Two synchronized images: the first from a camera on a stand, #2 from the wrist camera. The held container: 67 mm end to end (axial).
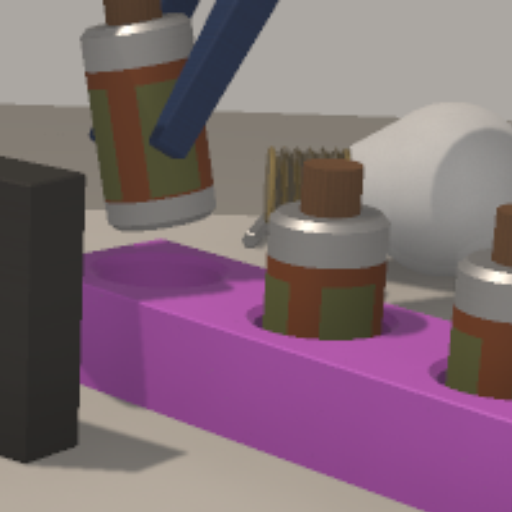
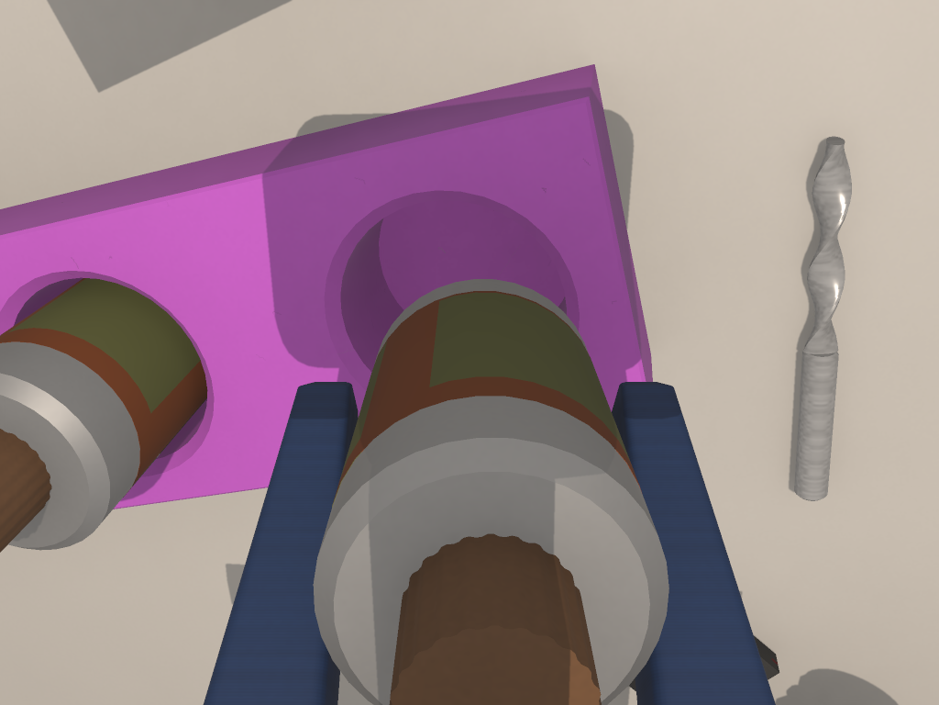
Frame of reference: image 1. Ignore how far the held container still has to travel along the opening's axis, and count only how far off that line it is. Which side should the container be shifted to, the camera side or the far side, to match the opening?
The camera side, 8 mm.
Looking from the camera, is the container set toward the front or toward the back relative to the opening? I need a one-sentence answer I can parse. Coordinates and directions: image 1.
It is set toward the back.
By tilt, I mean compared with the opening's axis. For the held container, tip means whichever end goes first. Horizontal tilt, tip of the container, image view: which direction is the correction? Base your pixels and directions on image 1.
Left
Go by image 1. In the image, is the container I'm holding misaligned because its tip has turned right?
Yes
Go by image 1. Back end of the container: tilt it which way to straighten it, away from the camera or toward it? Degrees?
Toward the camera, 4°
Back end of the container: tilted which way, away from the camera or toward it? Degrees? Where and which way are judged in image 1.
Away from the camera, 4°
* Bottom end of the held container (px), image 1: (163, 221)
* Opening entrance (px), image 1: (159, 269)
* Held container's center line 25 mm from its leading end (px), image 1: (150, 131)
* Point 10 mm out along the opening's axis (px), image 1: (161, 234)
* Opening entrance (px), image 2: (449, 316)
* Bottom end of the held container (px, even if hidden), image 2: (482, 379)
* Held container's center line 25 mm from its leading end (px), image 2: (485, 457)
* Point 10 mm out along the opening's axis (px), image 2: (437, 345)
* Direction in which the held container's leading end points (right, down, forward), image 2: [0.00, -0.33, 0.94]
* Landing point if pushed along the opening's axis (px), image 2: (493, 343)
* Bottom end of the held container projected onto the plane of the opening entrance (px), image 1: (161, 262)
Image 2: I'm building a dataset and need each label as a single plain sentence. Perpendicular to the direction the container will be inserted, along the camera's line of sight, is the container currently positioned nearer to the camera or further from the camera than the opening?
It is positioned further from the camera.
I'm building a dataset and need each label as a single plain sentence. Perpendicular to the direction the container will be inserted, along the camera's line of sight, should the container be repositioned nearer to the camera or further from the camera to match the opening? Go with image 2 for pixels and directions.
It should be repositioned nearer to the camera.
